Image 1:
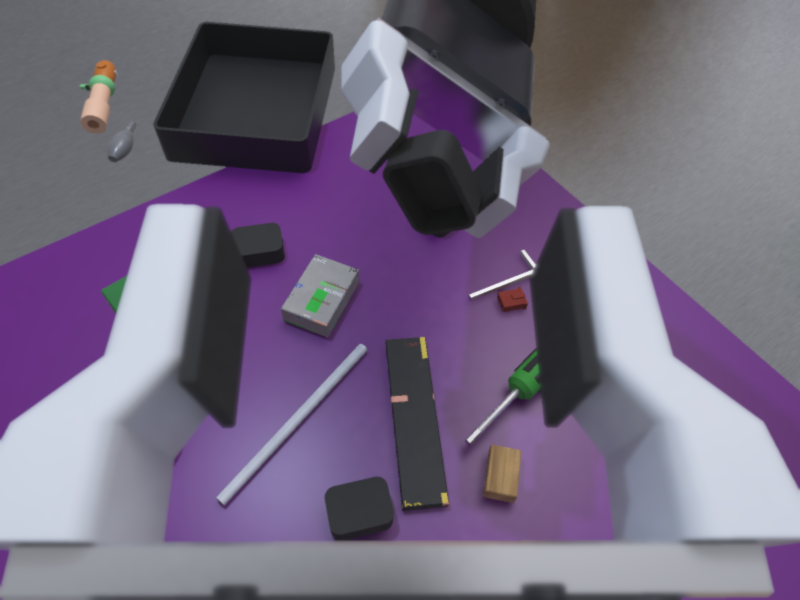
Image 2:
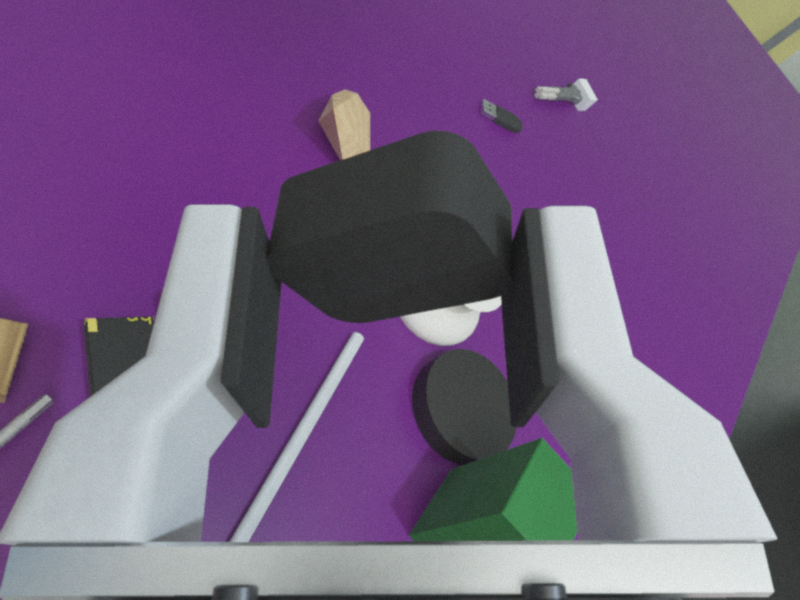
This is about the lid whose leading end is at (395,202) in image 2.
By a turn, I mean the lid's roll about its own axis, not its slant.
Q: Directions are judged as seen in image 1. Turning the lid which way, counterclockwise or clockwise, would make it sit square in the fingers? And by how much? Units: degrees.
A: 30° counterclockwise

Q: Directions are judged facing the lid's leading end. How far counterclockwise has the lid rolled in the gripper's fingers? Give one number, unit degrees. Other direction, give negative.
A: -30
